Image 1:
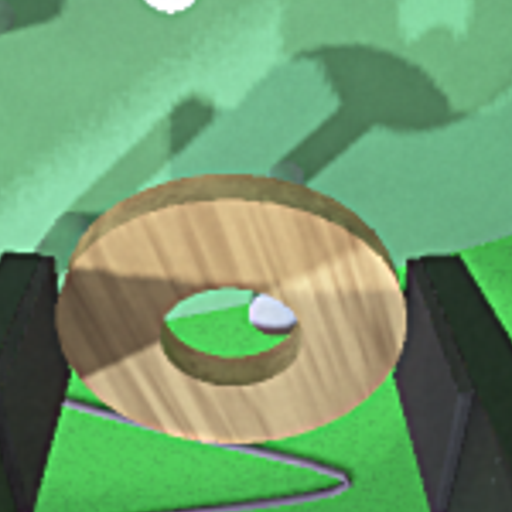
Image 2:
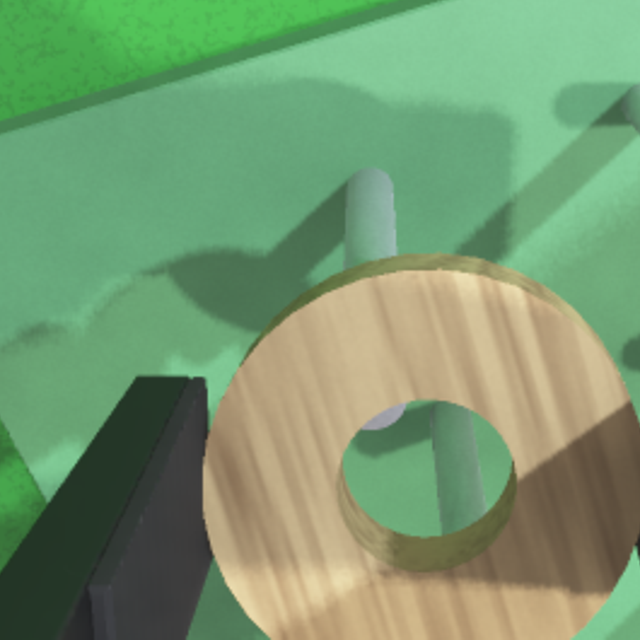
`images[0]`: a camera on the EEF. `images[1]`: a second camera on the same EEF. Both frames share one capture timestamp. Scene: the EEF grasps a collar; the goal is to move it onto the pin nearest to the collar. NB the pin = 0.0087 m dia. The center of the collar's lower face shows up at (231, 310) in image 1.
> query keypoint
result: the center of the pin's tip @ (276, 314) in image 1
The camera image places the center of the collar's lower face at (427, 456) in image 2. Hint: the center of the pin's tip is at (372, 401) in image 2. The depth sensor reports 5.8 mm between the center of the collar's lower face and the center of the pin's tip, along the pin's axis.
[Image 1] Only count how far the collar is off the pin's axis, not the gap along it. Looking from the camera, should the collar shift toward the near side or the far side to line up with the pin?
Far side

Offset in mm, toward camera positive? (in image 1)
3 mm
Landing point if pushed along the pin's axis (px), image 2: (424, 423)
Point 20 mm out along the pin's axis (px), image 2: (373, 527)
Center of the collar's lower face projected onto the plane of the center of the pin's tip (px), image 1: (234, 292)

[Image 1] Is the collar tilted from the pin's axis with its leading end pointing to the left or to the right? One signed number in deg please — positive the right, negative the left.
-6

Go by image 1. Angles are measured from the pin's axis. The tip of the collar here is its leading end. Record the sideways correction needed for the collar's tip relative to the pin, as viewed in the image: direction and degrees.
Right, 6°
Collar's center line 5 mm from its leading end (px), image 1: (231, 333)

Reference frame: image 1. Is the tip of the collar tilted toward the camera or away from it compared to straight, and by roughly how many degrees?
Toward the camera, 12°

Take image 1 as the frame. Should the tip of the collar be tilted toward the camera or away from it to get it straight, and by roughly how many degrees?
Away from the camera, 12°

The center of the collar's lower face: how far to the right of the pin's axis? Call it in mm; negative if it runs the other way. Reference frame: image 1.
-7

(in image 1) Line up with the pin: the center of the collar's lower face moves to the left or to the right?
Right

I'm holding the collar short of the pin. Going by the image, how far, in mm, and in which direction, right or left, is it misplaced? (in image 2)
6 mm, right

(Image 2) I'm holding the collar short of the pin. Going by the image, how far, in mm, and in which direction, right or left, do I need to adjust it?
6 mm, left
